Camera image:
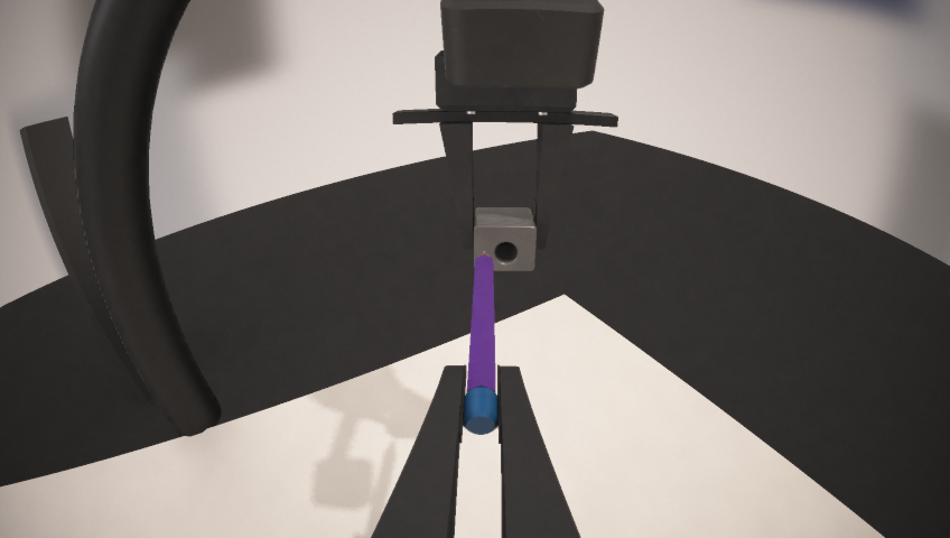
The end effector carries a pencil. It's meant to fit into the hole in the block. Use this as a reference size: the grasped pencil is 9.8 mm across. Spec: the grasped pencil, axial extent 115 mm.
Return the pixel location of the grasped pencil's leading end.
(484, 252)
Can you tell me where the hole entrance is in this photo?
(506, 253)
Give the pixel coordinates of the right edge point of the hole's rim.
(517, 252)
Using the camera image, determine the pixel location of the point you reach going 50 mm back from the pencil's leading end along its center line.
(483, 303)
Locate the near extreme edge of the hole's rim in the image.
(505, 242)
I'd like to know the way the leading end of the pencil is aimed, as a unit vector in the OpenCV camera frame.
[0.03, -0.45, 0.89]
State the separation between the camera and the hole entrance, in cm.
21.5 cm
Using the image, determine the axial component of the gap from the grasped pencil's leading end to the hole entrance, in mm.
5.6 mm
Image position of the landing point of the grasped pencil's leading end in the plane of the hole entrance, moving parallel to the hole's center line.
(484, 247)
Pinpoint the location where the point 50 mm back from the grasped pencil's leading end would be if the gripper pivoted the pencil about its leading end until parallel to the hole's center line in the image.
(483, 303)
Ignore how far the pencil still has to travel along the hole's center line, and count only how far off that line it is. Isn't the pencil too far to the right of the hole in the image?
No
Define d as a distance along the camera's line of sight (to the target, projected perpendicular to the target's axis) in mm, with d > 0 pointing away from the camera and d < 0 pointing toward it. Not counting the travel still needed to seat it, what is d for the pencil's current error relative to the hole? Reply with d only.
-3.6
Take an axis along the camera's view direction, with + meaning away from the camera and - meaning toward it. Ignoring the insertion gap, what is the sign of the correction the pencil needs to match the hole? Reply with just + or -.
+
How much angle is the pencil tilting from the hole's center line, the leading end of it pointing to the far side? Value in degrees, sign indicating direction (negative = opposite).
0
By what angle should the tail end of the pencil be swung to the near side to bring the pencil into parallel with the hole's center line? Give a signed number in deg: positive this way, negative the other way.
0
